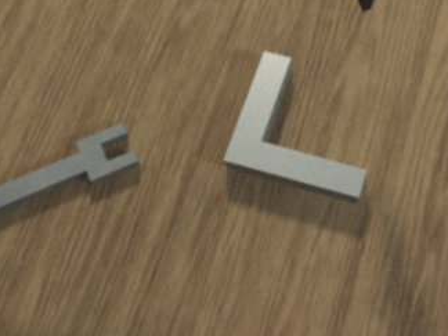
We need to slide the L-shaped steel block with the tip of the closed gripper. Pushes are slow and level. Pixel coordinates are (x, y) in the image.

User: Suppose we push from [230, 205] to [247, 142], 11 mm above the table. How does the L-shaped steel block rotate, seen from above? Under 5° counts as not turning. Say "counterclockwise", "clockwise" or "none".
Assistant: clockwise

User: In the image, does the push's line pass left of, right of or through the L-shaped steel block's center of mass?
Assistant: Left of it

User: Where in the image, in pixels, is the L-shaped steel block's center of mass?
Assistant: [281, 139]

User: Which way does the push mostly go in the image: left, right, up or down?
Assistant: up
